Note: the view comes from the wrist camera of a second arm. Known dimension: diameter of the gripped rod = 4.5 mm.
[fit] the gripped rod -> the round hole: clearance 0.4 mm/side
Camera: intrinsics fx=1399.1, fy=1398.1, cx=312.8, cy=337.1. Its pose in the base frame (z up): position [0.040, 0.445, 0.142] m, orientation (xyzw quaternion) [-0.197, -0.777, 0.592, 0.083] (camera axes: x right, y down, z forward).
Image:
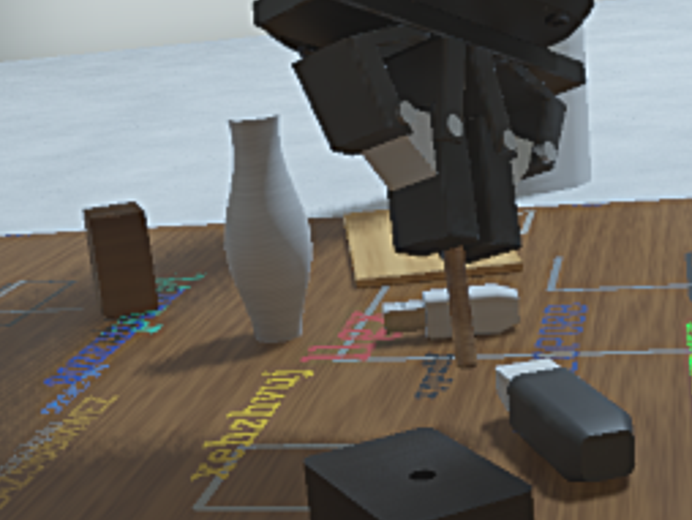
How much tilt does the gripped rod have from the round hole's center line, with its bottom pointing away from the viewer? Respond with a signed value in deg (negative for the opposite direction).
-27

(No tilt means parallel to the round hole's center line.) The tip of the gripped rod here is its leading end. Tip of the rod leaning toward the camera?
Yes

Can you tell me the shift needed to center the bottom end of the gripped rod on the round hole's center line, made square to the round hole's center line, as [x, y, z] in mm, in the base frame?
[23.7, 22.6, 0.0]

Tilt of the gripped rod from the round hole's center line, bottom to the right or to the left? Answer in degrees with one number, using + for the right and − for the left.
2

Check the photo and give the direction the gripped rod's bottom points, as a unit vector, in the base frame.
[0.18, 0.42, -0.89]

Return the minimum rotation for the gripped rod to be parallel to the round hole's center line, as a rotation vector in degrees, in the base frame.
[-25, 10, 0]

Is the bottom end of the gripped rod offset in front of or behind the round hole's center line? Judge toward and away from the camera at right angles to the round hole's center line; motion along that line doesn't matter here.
behind

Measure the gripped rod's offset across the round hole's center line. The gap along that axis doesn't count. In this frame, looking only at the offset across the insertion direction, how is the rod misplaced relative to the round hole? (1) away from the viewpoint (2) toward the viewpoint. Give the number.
1

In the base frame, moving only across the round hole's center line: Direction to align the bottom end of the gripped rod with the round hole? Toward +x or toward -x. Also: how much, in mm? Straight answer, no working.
24 mm +x

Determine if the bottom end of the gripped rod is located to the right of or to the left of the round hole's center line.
right

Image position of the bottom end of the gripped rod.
(467, 367)

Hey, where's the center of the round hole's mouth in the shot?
(422, 475)

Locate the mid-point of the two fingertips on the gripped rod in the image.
(459, 250)

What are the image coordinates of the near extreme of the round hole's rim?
(422, 480)

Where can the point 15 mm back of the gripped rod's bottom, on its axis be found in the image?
(458, 297)

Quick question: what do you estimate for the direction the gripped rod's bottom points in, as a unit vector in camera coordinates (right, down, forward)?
[0.10, 0.98, -0.18]

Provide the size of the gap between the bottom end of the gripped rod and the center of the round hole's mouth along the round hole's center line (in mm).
10

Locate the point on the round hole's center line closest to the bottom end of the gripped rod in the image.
(418, 423)
